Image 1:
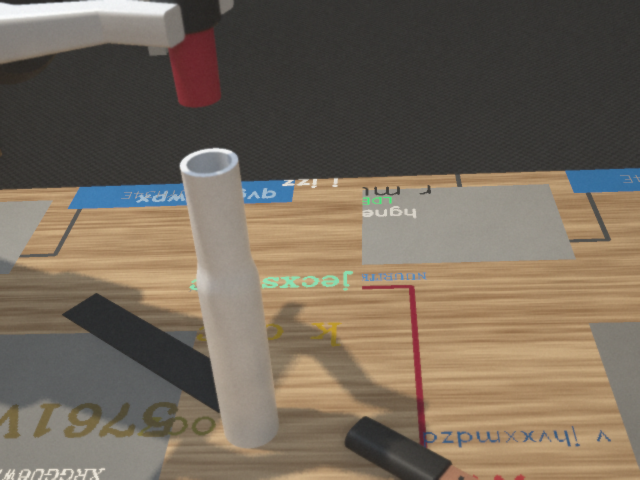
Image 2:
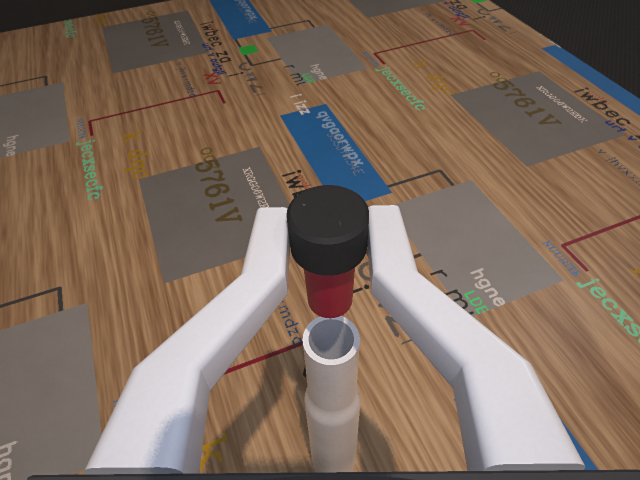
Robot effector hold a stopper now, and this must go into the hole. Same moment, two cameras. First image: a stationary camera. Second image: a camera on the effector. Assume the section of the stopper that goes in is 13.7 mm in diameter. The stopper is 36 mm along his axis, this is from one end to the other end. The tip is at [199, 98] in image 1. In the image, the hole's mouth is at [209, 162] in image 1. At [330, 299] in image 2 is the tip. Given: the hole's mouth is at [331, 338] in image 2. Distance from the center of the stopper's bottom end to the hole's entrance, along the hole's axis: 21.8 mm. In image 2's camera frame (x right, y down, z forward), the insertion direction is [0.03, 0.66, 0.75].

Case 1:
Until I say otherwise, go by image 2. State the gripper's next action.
It's lined up and straight, so guide it straight in.
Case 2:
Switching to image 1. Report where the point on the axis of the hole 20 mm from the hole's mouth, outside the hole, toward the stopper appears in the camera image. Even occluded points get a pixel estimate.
[199, 103]
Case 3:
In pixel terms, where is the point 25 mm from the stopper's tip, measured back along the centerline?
[187, 16]
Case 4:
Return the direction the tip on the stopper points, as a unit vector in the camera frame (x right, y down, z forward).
[0.06, 0.83, 0.56]
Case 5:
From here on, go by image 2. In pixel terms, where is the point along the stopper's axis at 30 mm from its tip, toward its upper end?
[328, 227]
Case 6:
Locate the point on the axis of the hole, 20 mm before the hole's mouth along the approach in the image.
[330, 303]
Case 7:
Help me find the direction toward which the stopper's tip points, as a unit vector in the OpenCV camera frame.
[0.03, 0.66, 0.75]
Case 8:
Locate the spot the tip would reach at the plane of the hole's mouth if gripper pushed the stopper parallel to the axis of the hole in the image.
[330, 337]
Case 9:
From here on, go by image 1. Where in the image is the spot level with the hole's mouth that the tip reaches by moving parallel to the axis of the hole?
[210, 162]
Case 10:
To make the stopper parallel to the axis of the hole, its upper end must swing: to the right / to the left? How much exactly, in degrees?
0 degrees
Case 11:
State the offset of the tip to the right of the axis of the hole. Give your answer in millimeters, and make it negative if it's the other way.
0
